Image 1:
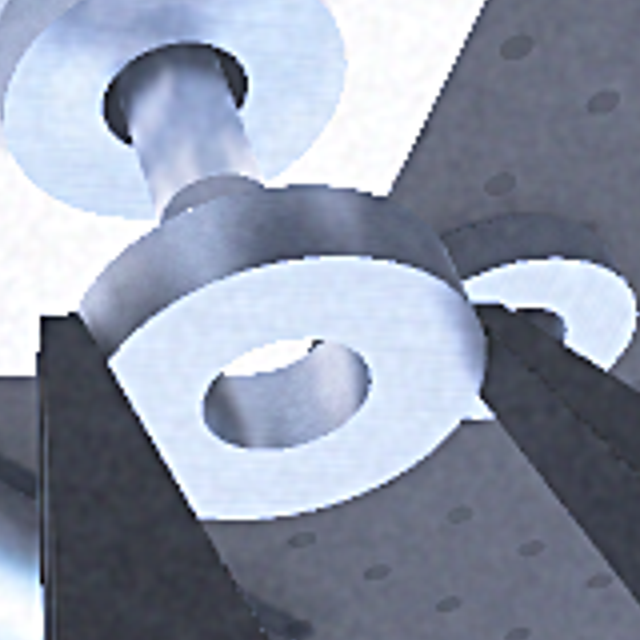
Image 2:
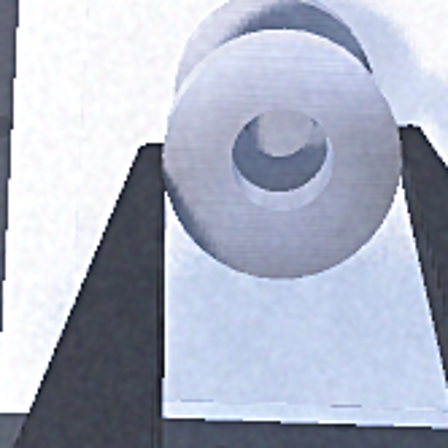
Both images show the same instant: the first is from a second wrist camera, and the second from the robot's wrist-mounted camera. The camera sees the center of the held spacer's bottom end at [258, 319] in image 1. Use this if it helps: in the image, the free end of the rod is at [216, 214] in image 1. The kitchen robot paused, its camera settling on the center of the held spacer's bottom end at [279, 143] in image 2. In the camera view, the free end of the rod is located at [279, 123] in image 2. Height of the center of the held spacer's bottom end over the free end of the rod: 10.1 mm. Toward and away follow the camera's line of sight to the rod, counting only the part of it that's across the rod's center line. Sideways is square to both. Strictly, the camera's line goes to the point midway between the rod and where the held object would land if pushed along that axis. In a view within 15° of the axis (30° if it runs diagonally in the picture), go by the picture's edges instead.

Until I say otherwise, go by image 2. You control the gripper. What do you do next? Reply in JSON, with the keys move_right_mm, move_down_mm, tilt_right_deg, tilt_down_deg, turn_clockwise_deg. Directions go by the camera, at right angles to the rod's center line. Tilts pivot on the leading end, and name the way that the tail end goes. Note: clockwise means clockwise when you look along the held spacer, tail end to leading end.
{"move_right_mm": 0.5, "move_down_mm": 0.2, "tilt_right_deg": 0, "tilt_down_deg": 0, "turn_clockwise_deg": 0}

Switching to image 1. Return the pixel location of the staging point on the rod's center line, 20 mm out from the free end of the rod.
[293, 430]

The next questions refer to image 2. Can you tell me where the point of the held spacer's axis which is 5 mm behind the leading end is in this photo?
[281, 155]

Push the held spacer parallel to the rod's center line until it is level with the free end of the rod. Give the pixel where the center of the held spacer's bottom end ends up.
[275, 121]

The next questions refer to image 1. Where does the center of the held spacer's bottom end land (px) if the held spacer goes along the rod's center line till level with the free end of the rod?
[221, 216]

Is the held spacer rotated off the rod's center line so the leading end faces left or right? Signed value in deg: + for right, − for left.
0

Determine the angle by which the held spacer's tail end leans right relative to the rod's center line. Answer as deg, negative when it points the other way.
0
